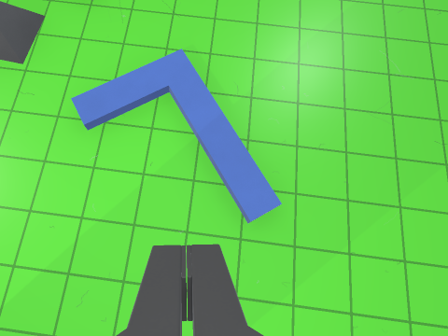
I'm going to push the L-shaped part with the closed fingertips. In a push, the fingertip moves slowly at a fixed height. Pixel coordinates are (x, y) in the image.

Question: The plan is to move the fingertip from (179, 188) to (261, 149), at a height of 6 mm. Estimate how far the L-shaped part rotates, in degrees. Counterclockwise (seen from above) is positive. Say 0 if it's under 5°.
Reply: 26
